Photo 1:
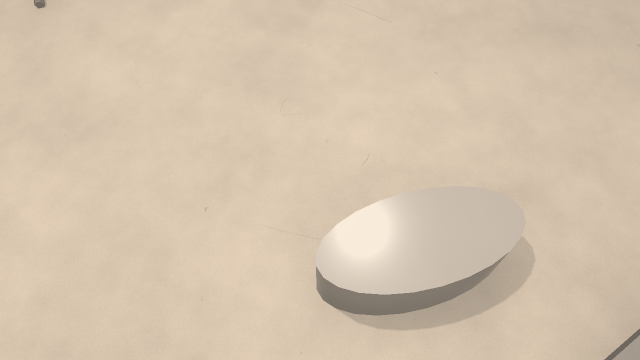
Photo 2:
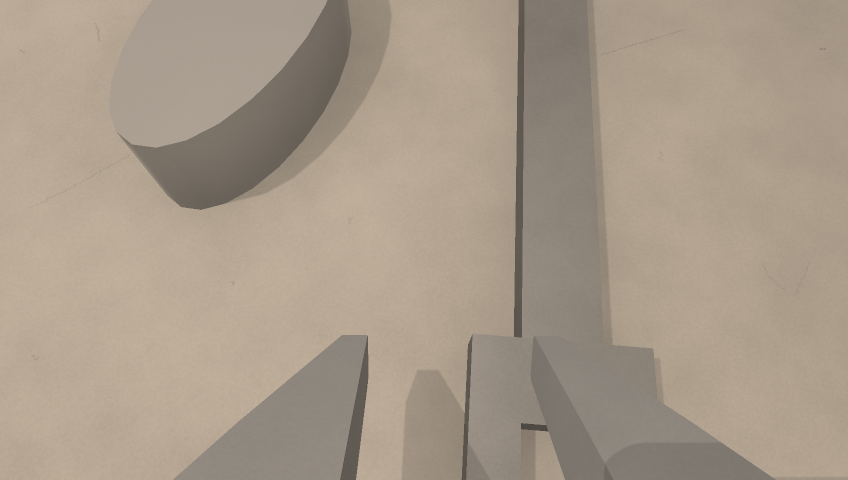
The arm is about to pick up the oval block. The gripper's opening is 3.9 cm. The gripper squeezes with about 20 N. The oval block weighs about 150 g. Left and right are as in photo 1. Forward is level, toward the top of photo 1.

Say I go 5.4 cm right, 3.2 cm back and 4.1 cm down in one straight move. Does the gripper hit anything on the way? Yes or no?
Yes
